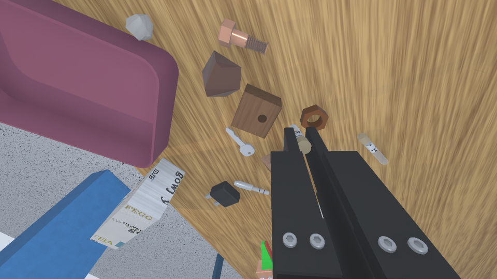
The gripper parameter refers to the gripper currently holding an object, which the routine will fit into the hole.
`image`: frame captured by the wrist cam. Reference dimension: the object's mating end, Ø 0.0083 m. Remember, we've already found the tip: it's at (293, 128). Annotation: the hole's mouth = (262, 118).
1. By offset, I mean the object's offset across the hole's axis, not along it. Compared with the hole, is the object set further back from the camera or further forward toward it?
Further back
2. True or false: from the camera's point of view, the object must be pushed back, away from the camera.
False
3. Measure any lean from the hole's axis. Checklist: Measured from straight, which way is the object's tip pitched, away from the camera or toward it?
The tip is pitched 18° away from the camera.
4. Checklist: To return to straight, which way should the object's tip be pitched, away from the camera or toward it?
The tip should be pitched 18° toward the camera.
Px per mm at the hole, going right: 1.0
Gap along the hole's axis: 7.4 mm
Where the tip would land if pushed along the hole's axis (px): (292, 124)
